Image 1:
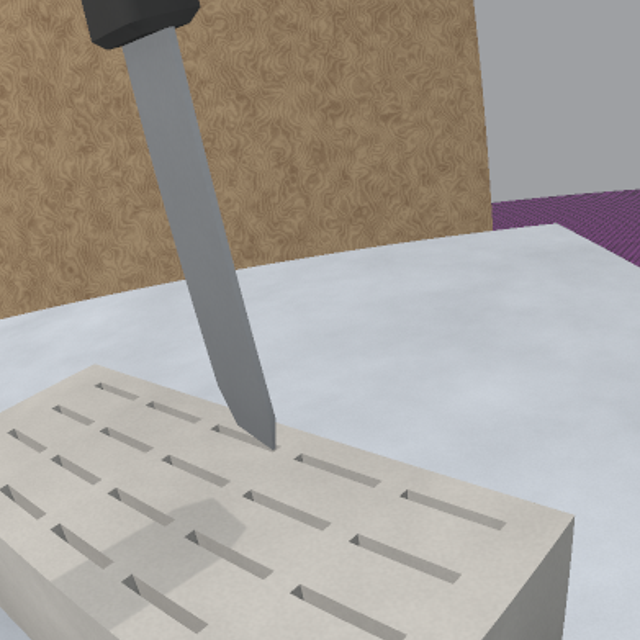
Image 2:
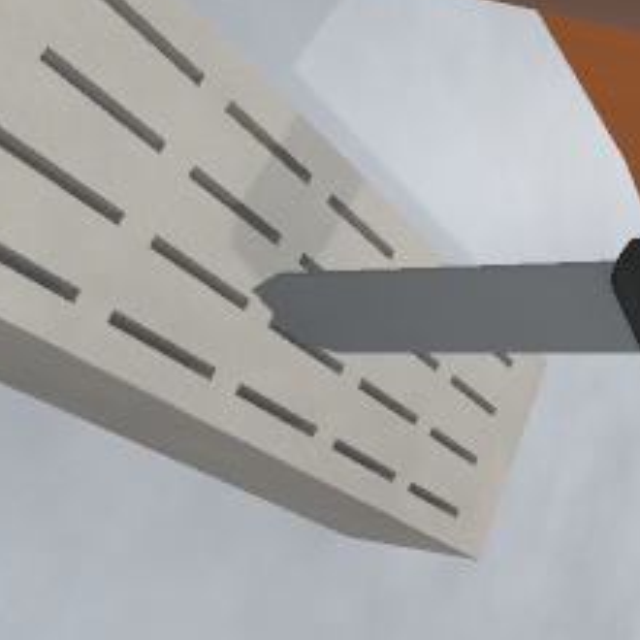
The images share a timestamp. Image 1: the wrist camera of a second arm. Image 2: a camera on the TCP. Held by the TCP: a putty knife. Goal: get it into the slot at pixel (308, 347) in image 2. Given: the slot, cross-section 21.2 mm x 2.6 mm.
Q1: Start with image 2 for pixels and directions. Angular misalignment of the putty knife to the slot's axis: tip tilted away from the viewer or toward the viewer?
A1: toward
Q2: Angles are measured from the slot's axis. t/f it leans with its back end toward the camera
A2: false
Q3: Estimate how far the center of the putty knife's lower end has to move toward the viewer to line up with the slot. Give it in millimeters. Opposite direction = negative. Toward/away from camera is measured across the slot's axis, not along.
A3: -18.6
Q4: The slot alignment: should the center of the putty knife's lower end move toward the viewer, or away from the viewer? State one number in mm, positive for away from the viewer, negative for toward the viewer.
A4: 18.6
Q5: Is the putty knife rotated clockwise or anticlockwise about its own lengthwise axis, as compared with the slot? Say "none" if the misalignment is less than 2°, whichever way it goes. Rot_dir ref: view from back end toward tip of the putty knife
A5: clockwise
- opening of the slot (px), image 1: (194, 470)
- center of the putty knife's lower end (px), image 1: (255, 436)
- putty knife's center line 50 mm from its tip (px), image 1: (181, 177)
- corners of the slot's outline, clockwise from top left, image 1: (160, 459), (169, 454), (231, 481), (221, 487)
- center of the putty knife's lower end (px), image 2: (276, 315)
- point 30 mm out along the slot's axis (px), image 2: (423, 357)
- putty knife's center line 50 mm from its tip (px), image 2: (510, 311)
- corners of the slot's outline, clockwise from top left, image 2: (272, 315), (344, 365), (340, 375), (267, 326)
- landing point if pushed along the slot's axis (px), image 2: (229, 312)
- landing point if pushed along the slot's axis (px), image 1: (267, 488)
